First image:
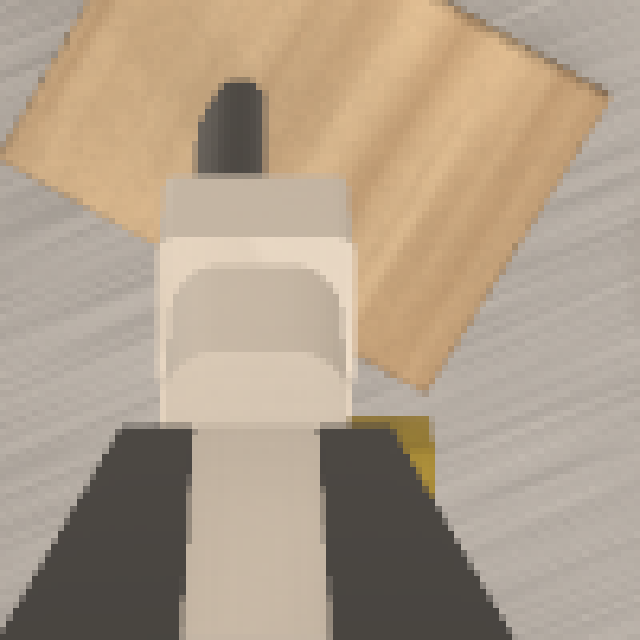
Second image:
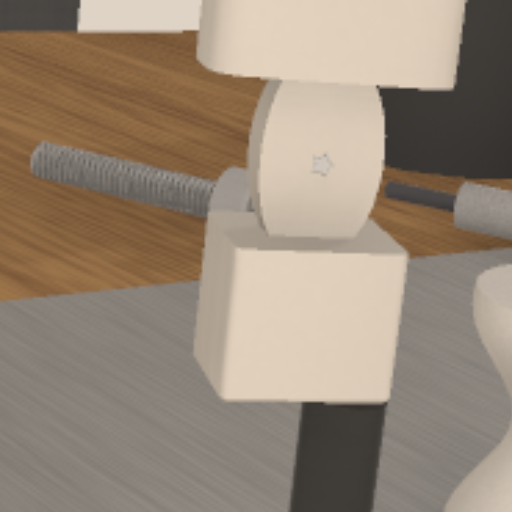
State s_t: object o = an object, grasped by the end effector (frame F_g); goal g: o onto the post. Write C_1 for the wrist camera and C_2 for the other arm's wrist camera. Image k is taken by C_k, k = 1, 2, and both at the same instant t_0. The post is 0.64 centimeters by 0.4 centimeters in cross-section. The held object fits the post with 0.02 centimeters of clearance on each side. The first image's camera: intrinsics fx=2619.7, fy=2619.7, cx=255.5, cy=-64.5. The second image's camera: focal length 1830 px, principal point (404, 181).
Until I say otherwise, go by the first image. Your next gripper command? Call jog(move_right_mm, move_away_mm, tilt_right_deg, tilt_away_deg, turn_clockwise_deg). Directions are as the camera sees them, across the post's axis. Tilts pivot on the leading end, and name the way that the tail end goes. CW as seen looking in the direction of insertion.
jog(-1.8, 4.0, 0, 0, 30)
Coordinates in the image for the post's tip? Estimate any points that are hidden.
(224, 340)
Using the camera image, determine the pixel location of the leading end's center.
(256, 280)
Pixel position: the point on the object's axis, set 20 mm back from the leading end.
(256, 414)
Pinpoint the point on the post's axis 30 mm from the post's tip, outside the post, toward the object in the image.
(217, 568)
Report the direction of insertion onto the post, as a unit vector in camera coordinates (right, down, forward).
[0.00, -0.21, 0.98]
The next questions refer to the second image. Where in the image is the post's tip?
(345, 397)
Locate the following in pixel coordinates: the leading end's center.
(289, 378)
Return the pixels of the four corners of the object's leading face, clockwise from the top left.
(190, 354), (351, 357), (391, 404), (220, 403)
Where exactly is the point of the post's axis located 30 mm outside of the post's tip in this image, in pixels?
(394, 4)
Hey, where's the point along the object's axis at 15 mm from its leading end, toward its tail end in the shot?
(312, 186)
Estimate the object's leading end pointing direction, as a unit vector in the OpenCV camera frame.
[-0.13, 0.97, 0.22]
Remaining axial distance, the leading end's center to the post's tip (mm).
1 mm
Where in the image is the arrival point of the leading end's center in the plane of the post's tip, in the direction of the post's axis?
(288, 388)
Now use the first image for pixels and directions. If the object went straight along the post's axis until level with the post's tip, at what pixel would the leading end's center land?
(256, 276)
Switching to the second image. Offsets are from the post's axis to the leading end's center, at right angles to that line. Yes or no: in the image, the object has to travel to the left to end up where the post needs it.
No
